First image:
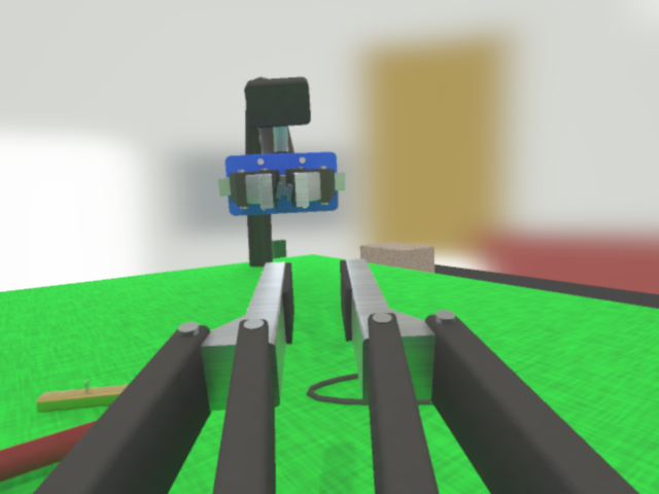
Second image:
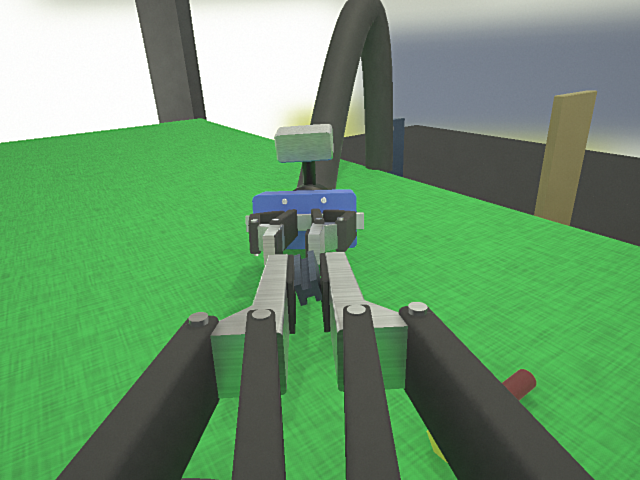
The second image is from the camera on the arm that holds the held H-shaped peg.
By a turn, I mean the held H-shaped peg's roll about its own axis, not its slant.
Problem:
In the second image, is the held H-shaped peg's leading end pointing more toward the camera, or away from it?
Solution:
Away

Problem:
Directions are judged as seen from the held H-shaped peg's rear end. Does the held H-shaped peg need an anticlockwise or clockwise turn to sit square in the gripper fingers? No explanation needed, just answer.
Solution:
Clockwise

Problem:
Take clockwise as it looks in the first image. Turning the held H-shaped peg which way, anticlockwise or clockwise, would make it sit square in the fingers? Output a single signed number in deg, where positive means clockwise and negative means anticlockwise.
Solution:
-14.4
